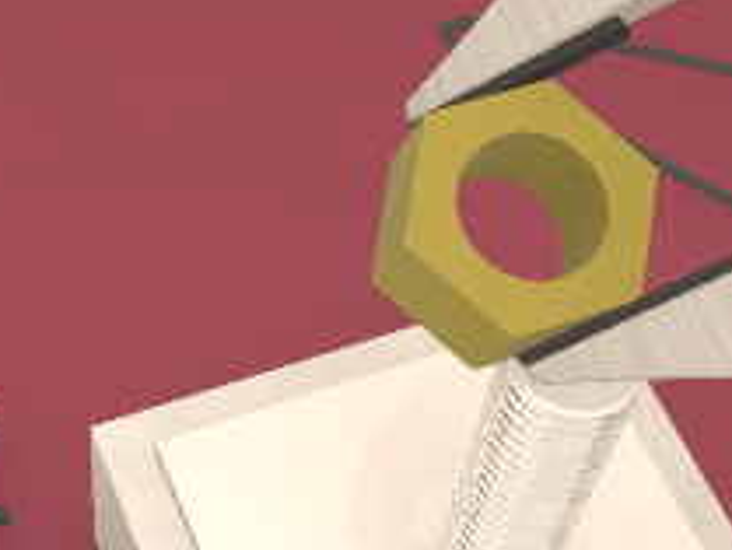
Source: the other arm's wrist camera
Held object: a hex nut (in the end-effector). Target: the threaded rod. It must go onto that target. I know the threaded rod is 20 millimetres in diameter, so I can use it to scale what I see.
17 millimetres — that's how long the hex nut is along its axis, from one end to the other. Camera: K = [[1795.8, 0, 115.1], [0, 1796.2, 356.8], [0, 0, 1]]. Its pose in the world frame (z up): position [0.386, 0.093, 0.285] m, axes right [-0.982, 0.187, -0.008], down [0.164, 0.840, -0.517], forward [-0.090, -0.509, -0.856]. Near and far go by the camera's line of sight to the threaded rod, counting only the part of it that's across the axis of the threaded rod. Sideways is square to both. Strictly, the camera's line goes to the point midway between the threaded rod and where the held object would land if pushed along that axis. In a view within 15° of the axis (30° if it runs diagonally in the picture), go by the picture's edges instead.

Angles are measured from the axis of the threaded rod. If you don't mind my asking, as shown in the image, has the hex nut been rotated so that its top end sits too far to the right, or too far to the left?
Its top end sits 13° too far to the right.

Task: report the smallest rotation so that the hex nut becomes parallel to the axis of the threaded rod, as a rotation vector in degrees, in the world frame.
[17, 4, 0]

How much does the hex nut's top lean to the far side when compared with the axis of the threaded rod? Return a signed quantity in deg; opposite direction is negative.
-12

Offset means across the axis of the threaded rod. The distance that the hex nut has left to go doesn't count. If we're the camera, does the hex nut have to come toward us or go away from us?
toward us

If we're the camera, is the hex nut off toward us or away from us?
away from us

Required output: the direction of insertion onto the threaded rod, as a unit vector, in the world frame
[0.00, 0.00, -1.00]

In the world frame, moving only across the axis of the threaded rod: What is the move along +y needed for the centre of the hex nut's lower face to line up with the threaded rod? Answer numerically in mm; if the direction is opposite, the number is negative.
16.3

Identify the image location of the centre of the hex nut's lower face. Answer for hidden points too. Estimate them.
(491, 246)

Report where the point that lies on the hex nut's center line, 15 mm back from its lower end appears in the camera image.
(527, 210)

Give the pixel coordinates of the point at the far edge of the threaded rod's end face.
(593, 303)

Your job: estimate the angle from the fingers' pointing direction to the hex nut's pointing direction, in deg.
56°

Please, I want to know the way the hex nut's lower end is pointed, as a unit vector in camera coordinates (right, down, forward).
[-0.12, 0.25, 0.96]

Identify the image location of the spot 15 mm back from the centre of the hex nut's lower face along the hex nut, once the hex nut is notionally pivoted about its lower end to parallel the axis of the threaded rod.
(510, 181)

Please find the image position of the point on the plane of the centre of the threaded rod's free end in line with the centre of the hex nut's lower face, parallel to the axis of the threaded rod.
(485, 267)

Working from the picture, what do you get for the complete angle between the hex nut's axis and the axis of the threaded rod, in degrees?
18°
